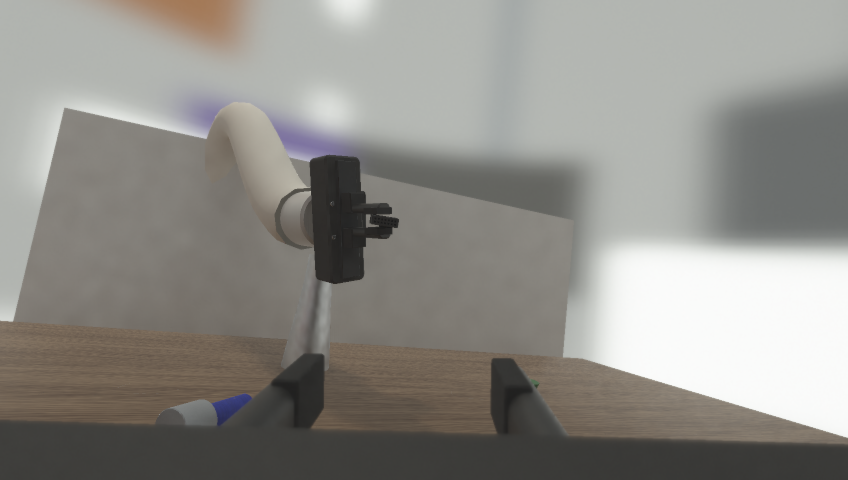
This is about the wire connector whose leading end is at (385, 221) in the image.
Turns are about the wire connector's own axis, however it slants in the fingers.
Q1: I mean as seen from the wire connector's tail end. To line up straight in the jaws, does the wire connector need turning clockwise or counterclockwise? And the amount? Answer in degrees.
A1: Clockwise, 11 degrees
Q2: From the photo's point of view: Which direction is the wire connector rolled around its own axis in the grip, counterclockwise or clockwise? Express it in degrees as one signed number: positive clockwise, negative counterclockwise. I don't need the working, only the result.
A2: 11
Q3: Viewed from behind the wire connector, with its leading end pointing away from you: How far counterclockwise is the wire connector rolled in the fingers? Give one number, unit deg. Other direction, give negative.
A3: 11
